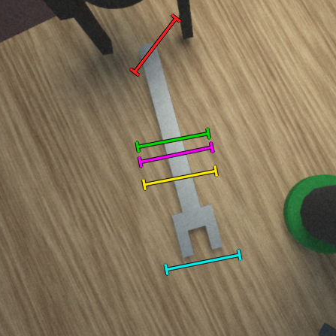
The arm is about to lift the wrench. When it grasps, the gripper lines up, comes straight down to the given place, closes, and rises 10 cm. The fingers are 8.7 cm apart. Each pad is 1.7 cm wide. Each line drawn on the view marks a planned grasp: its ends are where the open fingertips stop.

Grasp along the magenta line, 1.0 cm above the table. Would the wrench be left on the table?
No.
